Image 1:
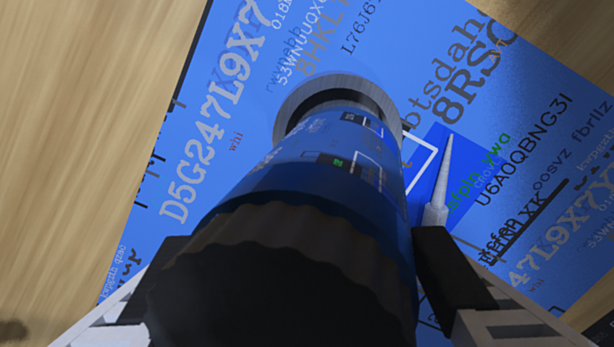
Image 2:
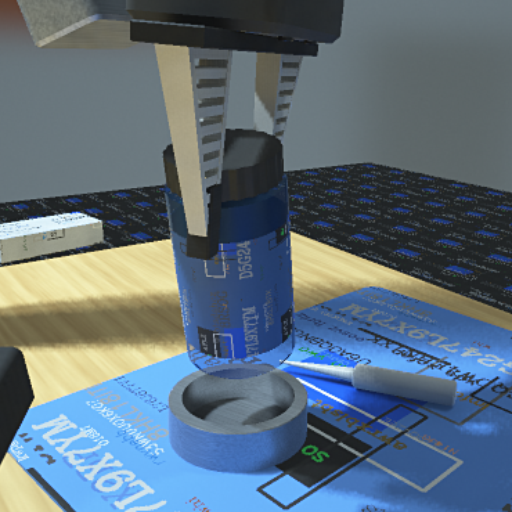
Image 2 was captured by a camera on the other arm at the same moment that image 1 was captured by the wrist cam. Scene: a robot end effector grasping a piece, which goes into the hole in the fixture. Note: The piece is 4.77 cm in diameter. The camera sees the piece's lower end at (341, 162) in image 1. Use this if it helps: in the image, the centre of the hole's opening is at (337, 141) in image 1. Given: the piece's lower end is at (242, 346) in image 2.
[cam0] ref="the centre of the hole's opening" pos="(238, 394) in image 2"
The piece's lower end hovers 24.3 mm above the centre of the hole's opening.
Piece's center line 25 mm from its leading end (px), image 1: (332, 186)
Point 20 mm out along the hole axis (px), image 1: (341, 155)
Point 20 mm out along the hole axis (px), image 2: (238, 354)
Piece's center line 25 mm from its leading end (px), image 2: (237, 299)
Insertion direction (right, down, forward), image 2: [-0.03, 0.97, 0.25]
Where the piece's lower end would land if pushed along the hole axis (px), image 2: (241, 395)
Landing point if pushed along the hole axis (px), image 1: (336, 144)
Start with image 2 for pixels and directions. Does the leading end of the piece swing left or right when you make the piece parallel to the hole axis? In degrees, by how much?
Left, 5°
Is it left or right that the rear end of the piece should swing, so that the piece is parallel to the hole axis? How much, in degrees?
Right, 5°
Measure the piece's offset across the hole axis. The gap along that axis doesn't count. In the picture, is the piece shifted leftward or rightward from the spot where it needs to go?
It's shifted rightward.
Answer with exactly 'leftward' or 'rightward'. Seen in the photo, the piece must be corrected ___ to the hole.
leftward
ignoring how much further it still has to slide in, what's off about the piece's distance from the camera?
it's too close
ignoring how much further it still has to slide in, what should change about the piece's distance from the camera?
make it farther
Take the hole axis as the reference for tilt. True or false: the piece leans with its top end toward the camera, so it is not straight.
True
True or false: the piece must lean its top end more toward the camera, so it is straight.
False
